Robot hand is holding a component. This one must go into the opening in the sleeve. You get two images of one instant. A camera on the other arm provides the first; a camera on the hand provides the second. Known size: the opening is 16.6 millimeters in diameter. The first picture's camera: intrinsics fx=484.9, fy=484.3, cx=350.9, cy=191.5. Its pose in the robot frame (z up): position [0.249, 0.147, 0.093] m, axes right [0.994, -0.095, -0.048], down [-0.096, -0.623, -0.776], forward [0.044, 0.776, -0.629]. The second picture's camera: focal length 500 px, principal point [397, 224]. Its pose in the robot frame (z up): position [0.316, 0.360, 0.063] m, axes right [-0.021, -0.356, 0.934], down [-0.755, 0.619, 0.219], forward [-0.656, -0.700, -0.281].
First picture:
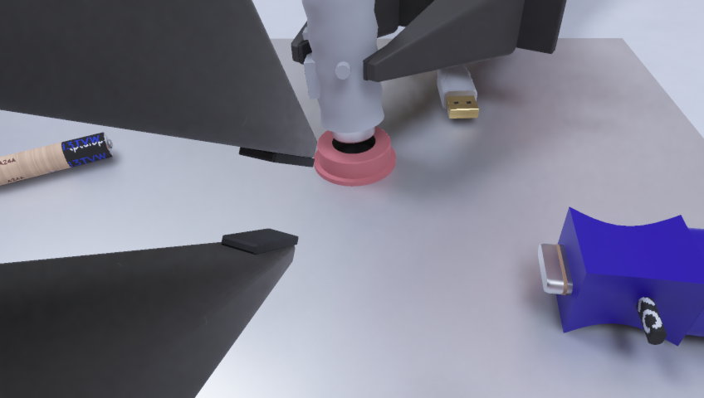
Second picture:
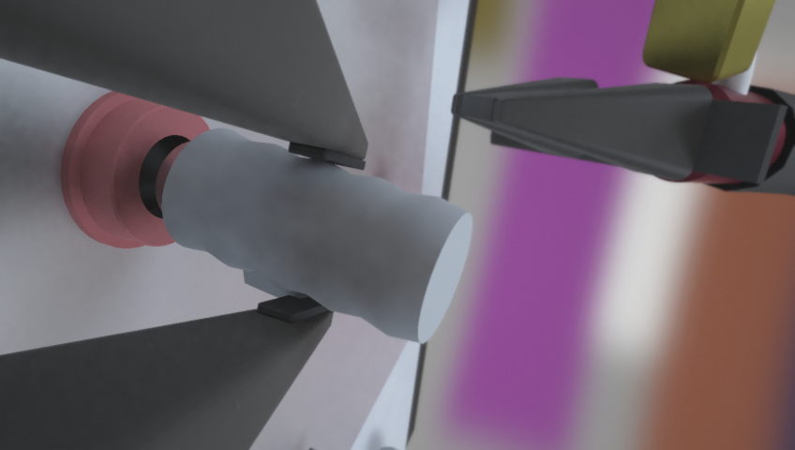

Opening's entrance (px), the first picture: [353, 141]
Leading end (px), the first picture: [353, 133]
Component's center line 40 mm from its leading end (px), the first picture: [341, 24]
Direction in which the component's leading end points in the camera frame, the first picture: [0.10, 0.83, 0.55]
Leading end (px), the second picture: [188, 180]
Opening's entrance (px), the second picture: [172, 177]
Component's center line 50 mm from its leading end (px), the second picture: [423, 269]
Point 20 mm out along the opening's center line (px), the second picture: [260, 198]
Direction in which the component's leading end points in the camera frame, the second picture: [-0.89, -0.32, 0.32]
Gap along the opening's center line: 3.7 mm
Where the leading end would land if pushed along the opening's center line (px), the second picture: [173, 176]
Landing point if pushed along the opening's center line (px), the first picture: [354, 141]
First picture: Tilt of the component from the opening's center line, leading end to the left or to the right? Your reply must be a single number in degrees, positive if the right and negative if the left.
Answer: 3
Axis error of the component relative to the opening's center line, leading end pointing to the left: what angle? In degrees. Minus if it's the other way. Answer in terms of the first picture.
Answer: -3
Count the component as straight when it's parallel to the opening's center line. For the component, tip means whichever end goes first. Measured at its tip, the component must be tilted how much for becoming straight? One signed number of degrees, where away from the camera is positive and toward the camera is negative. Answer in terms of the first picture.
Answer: +6°
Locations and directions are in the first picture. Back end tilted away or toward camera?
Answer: away
